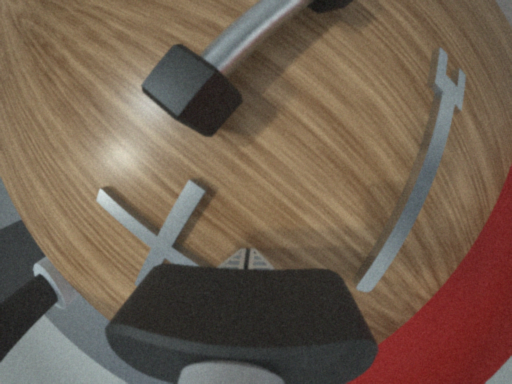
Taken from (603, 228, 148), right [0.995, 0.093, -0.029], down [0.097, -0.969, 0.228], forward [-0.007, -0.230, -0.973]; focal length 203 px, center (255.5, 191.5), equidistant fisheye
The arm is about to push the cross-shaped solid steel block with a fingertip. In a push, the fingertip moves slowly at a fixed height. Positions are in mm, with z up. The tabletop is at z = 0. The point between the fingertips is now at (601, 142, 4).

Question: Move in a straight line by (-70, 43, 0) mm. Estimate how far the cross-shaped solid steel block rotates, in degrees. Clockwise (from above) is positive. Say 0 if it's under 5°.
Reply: -26

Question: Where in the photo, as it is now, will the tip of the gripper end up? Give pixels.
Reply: (165, 195)

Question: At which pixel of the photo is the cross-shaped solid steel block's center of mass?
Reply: (163, 244)
